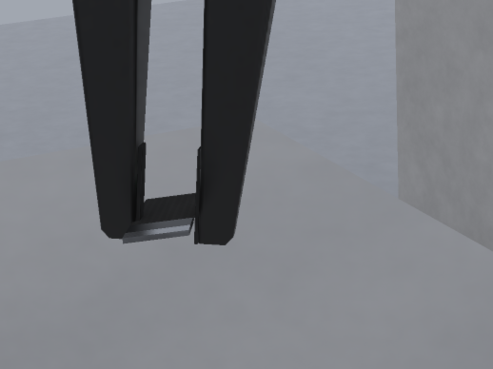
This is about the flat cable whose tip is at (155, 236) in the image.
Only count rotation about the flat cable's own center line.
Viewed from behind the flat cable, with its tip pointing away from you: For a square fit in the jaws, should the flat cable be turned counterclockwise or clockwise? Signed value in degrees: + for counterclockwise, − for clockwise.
10
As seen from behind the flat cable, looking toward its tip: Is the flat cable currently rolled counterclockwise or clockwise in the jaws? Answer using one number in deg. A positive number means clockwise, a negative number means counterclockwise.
10
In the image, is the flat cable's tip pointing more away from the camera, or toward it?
toward
